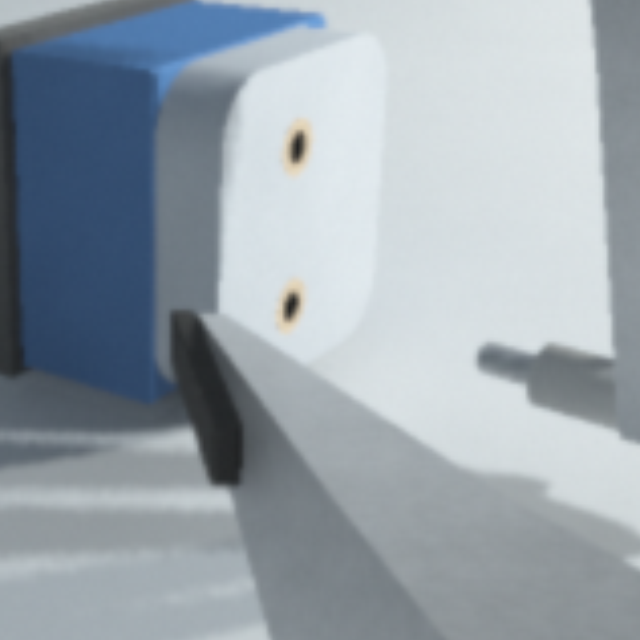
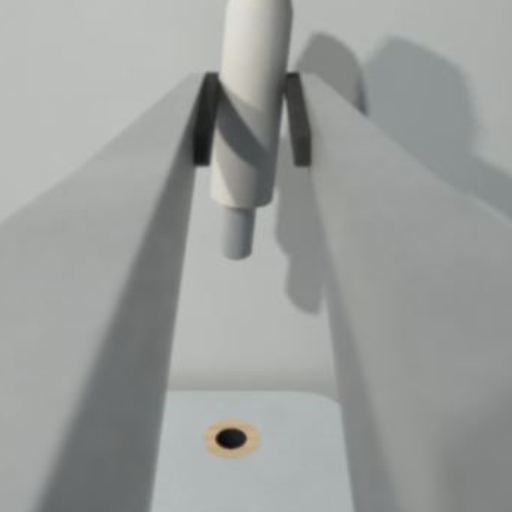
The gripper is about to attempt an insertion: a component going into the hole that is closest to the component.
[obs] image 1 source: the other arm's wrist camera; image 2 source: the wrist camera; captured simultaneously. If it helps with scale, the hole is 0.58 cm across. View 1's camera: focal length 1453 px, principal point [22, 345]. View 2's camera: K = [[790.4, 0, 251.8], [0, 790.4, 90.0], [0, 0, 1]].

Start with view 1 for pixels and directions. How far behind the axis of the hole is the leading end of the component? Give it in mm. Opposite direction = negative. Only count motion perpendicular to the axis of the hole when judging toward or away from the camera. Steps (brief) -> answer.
View 1: tip at [481, 355], hole at [291, 306]
View 2: tip at [235, 255], hole at [231, 438]
Let g be the gap along the axis, d the offset away from view 1's camera, and s the offset downward in view 1
s ≈ 0.4 mm
In view 1 it looks 32.1 mm out along the axis: 0.89 g + 0.46 d = 32.1
In view 2 it looks 1.0 mm across the axis (right is positive): -0.9 d + 0.44 s = 1.0
Solving: g = 36.5 mm, d = -0.9 mm
Answer: -0.9
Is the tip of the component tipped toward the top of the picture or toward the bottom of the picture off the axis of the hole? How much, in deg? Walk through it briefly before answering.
Tip at [481, 355]
20 mm back along its center line: [597, 389]
If it were straight, that would be at [602, 385]
The difference has a component of 5.0 px toward the bottom of the picture
At about 6.42 px/mm, that's 5.0 / 6.42 = 0.8 mm
Its back end leans asin(0.8 / 20) = 2° that way, so its tip points toward the top of the picture
Answer: up, 2°
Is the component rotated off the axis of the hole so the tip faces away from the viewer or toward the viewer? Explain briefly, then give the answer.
Tip at [481, 355]
20 mm back along its center line: [597, 389]
If it were straight, that would be at [602, 385]
The difference has a component of 3.4 px toward the viewer
At about 1.89 px/mm, that's 3.4 / 1.89 = 1.8 mm
Its back end leans asin(1.8 / 20) = 5° that way, so its tip points away from the viewer
Answer: away
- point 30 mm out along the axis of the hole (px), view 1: [445, 344]
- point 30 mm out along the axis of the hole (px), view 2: [229, 290]
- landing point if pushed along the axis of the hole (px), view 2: [236, 438]
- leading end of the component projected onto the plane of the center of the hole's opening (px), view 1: [288, 307]
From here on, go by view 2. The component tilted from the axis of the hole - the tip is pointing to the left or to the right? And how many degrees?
left, 6°
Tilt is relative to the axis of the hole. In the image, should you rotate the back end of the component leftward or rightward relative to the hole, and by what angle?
Leftward, 6°
